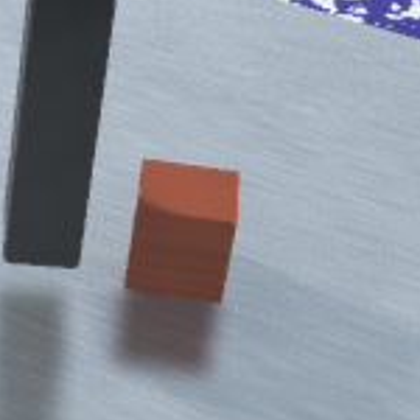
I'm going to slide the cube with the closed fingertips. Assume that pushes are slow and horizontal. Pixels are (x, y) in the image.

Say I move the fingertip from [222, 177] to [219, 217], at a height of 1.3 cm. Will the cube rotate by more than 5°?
Yes

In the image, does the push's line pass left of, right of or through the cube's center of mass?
Right of it

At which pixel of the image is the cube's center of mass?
[181, 229]

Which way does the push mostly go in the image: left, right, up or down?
down
